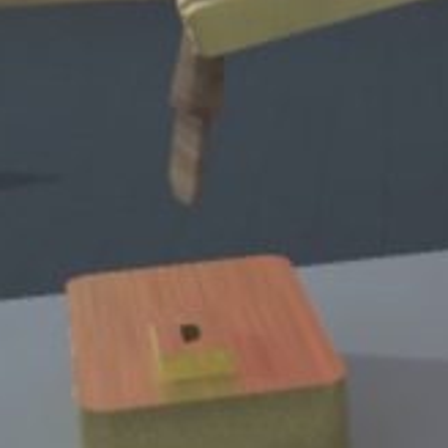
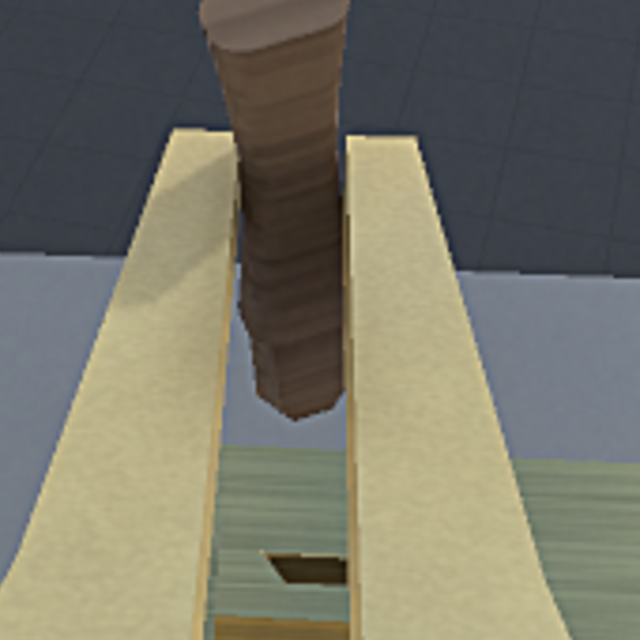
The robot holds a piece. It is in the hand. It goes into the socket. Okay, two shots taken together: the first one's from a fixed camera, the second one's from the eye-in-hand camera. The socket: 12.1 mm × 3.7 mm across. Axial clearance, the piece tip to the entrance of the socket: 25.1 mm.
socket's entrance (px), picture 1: (191, 331)
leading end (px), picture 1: (185, 201)
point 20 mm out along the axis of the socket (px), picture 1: (183, 226)
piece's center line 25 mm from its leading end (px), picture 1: (200, 68)
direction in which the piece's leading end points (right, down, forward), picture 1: [-0.12, 0.98, 0.17]
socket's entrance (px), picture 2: (320, 569)
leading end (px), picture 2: (310, 409)
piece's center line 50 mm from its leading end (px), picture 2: (278, 55)
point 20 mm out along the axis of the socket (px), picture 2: (327, 441)
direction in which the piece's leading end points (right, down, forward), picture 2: [0.11, 0.68, 0.72]
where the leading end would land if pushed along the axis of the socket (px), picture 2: (303, 573)
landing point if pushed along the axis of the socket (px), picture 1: (195, 334)

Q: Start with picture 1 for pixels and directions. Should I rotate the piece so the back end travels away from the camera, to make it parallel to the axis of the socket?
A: yes

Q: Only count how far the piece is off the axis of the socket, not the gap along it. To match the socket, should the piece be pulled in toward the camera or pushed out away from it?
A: Pushed out

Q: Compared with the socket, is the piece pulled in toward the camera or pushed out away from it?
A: Pulled in

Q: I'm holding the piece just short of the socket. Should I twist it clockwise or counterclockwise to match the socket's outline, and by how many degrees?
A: Clockwise, 21 degrees.

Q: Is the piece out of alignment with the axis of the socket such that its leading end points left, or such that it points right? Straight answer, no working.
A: left

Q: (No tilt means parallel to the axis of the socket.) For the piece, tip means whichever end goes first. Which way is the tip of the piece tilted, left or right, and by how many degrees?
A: Left, 11 degrees
